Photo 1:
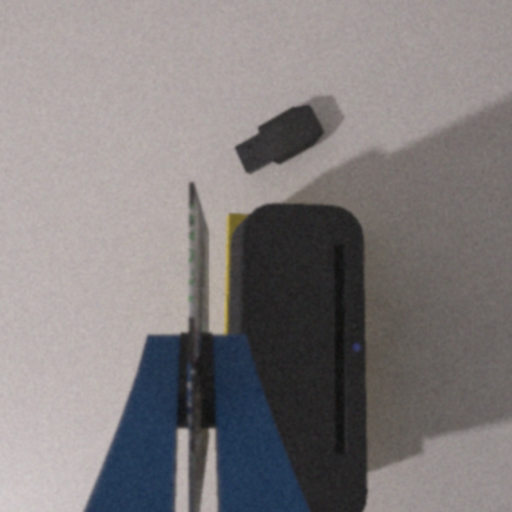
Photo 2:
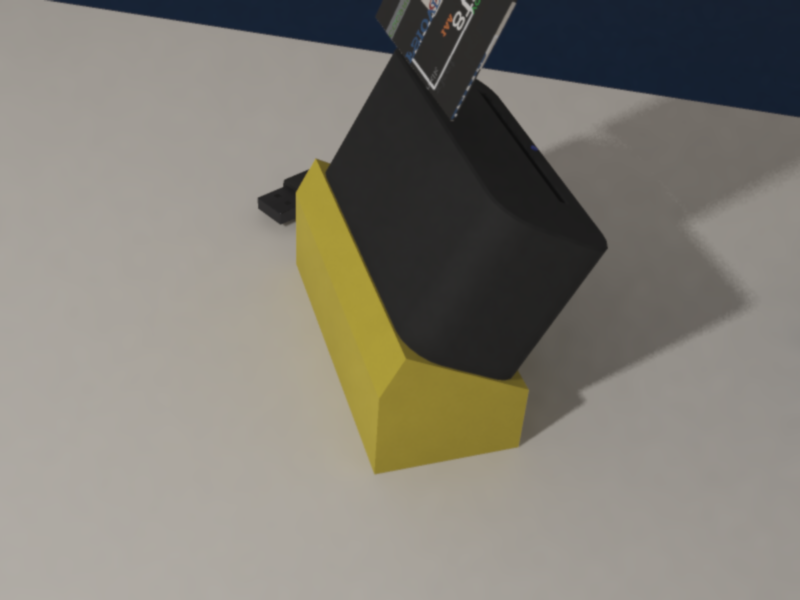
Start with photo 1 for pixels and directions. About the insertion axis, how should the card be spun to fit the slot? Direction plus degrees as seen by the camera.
CW 2°

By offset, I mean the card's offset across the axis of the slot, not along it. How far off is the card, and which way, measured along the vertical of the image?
4.4 mm toward the top

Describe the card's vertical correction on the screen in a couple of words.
Move it down

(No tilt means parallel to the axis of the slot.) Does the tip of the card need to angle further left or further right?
Further left

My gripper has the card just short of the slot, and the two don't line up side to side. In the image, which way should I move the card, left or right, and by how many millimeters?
Right, 37.0 mm

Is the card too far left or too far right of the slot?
left
